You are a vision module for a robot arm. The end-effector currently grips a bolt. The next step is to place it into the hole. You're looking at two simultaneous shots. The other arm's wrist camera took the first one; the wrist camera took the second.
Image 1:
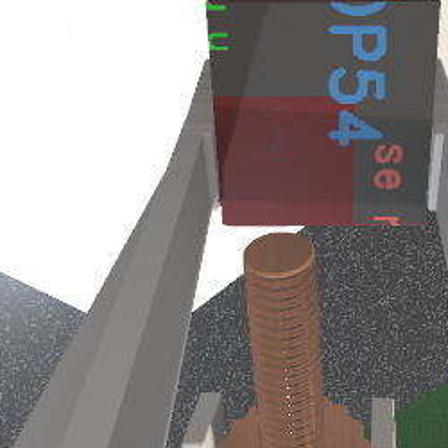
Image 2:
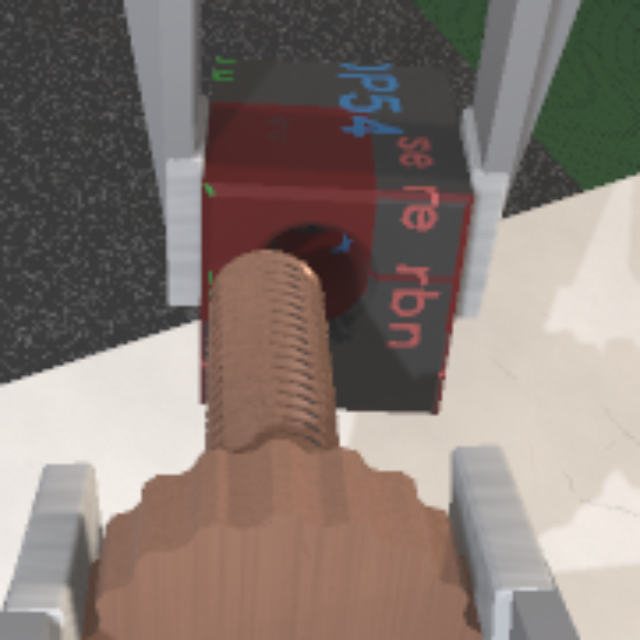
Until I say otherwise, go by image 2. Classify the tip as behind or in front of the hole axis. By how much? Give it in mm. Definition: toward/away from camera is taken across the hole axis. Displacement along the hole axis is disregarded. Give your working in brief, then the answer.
Image 2: tip at (265, 298), hole at (311, 280)
Image 1: tip at (278, 251), hole at (310, 188)
Let g be the gap along the axis, d the offset away from image 2's camera, and s the offset to the right in image 2
s ≈ -8.1 mm
In image 2 it looks 2.9 mm out along the axis: 0.53 g + 0.85 d + 0.03 s = 2.9
In image 1 it looks 16.4 mm out along the axis: 0.84 g - 0.54 d + 0.04 s = 16.4
Solving: g = 15.9 mm, d = -6.2 mm
Answer: 6.2 mm in front

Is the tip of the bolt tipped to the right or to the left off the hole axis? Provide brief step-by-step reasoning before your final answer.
Tip at (265, 298)
50 mm back along its center line: (273, 475)
If it were straight, that would be at (260, 487)
The difference has a component of 13.4 px to the right
At about 7.02 px/mm, that's 13.4 / 7.02 = 1.9 mm
Its tail end leans asin(1.9 / 50) = 2° that way, so its tip points to the left
Answer: left

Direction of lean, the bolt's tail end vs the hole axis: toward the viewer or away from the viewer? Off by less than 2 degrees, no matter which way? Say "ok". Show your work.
Tip at (265, 298)
50 mm back along its center line: (273, 475)
If it were straight, that would be at (260, 487)
The difference has a component of 12.0 px toward the viewer
At about 5.28 px/mm, that's 12.0 / 5.28 = 2.3 mm
Its tail end leans asin(2.3 / 50) = 3° that way, so its tip points away from the viewer
Answer: toward

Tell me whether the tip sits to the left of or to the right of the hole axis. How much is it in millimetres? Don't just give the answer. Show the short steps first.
Tip at (265, 298), hole at (311, 280)
Gap along the axis ≈ 15.9 mm
Pushed straight in, it lands at (267, 250)
Its miss has a component of 44.4 px to the left
Scale that way ≈ 5.46 px/mm
Offset = 44.4 / 5.46 = 8.1 mm
Answer: 8.1 mm left
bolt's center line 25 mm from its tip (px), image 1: (284, 327)
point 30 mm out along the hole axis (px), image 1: (311, 278)
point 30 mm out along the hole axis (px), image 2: (313, 375)
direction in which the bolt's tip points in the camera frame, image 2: [-0.02, -0.61, 0.79]
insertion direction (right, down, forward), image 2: [0.01, -0.64, 0.77]
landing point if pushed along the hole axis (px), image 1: (276, 200)
